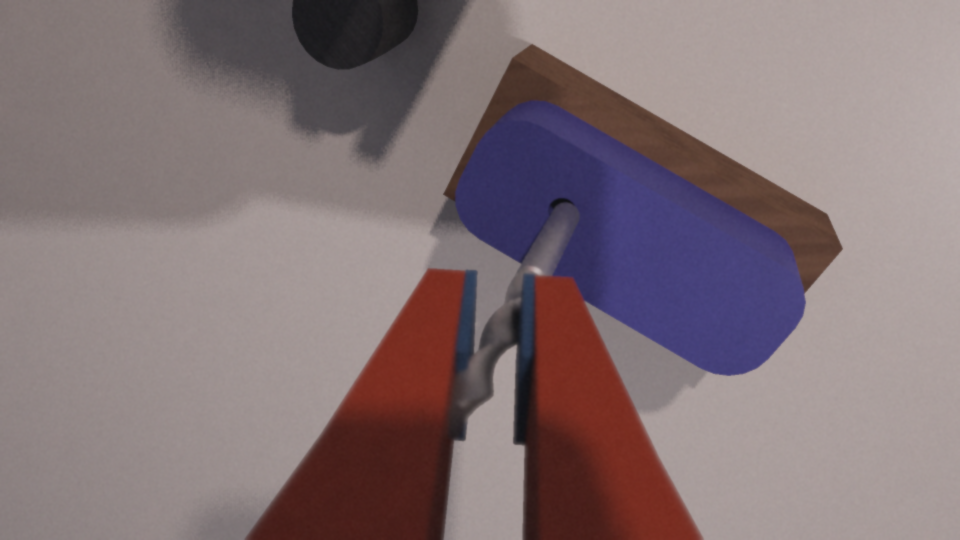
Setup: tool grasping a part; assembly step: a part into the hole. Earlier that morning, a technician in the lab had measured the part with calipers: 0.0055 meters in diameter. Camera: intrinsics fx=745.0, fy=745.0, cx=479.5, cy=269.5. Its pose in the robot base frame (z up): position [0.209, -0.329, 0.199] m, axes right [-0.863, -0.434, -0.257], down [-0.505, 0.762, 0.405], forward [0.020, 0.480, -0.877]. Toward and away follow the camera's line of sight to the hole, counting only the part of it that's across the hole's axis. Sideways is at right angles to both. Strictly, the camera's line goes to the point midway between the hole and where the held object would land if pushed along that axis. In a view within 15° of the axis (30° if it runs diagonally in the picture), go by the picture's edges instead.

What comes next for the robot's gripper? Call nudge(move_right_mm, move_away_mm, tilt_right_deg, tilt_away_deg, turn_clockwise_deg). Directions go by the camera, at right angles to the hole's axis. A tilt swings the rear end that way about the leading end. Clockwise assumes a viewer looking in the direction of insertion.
nudge(-1.1, 0.2, 1, -2, 0)
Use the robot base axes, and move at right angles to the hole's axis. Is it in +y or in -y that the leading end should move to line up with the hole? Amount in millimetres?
0 mm
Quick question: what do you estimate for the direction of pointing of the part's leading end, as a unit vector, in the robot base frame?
[-0.02, -0.03, -1.00]
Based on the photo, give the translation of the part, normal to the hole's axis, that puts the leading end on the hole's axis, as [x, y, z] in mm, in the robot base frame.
[1.0, 0.3, 0.0]
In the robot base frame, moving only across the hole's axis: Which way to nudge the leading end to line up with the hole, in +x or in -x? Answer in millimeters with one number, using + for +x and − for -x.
+1
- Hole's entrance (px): x=562, y=211
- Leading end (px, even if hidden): x=566, y=214
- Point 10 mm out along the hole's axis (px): x=553, y=229
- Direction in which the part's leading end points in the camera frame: [0.29, -0.42, 0.86]
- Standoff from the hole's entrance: 1 mm
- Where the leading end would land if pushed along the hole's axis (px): x=567, y=212
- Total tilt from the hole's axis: 2.3°
